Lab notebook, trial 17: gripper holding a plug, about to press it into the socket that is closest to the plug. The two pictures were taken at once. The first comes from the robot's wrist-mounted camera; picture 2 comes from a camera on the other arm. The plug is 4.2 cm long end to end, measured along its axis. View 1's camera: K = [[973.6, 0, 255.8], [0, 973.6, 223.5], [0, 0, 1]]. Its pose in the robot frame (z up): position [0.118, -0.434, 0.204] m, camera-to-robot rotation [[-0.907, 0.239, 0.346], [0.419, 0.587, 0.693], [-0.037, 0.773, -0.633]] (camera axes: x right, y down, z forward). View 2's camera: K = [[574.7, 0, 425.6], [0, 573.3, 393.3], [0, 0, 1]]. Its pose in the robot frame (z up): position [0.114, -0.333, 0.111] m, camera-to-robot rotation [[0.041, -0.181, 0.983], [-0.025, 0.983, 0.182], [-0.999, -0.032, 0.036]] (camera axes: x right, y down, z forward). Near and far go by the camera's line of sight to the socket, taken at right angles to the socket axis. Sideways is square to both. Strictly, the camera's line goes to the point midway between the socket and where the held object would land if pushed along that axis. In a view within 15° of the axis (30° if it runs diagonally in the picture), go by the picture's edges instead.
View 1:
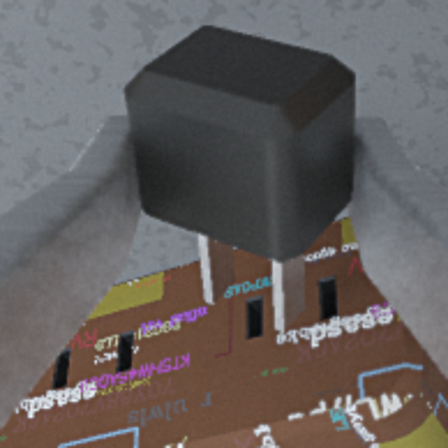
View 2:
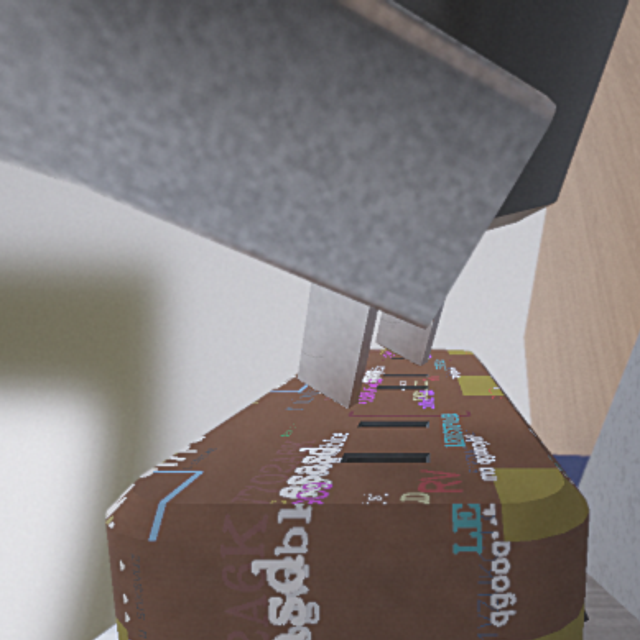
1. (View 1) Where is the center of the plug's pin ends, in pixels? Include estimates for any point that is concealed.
[255, 306]
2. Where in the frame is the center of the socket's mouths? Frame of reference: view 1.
[290, 307]
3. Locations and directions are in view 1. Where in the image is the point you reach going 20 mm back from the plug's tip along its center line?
[247, 200]
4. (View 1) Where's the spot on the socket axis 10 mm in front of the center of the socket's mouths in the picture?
[264, 274]
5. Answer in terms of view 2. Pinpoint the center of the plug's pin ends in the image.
[366, 372]
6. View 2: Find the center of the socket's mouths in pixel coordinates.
[390, 439]
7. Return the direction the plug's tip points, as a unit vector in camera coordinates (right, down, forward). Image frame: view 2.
[-0.24, 0.82, 0.52]
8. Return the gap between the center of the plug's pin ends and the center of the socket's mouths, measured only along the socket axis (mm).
6.2
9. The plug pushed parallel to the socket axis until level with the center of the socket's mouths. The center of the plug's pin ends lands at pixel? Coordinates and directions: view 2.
[367, 430]
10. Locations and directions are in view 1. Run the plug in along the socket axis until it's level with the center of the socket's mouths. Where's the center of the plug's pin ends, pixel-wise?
[271, 326]
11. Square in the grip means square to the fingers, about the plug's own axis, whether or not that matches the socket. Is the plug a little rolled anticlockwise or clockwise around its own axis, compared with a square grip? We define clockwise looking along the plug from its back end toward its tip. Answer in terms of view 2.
Clockwise
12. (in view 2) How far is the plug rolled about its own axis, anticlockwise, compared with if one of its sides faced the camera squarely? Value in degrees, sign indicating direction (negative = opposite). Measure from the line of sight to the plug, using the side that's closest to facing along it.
-31
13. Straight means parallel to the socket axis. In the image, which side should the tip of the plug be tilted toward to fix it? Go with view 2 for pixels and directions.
Right
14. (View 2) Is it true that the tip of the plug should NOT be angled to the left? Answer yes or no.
yes
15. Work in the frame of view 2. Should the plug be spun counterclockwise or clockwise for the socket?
Counterclockwise
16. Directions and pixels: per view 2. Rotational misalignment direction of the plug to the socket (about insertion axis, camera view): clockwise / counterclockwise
clockwise
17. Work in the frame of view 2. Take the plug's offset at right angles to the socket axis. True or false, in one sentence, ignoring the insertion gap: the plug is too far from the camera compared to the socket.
True, it is too far from the camera.
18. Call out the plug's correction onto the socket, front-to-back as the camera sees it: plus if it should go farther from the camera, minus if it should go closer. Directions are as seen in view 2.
-3.6 mm
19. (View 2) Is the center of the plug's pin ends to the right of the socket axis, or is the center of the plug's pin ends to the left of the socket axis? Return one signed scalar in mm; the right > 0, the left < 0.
-2.3
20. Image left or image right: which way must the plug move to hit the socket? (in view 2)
Image right
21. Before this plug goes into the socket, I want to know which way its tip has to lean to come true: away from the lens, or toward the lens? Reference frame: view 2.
Toward the lens
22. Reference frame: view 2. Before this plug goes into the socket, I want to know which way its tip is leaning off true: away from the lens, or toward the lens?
Away from the lens
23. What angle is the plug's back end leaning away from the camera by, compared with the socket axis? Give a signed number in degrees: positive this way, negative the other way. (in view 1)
1
